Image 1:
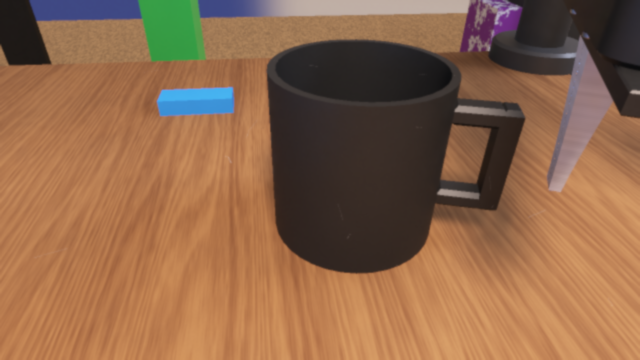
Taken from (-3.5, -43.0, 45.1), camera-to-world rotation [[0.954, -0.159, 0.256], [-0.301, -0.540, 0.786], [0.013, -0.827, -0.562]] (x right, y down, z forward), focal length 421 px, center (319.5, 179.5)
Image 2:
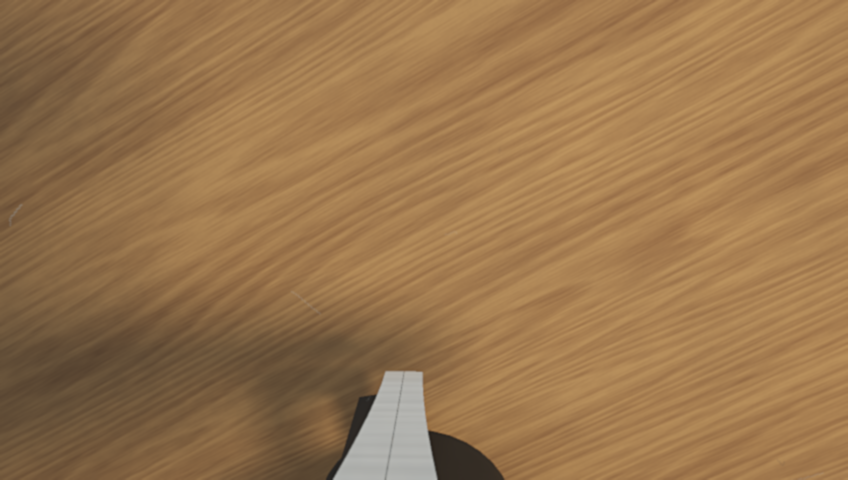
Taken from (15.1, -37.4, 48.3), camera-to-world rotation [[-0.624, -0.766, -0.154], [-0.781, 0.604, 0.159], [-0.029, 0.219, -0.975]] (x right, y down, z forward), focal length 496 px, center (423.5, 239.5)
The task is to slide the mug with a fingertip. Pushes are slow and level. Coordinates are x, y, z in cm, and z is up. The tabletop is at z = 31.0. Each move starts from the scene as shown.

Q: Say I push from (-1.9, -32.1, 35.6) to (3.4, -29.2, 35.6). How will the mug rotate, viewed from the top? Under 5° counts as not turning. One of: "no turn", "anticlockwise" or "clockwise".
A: anticlockwise

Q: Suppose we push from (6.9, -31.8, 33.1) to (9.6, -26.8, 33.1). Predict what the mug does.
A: It slides, and turns counterclockwise by about 40° (seen from above).
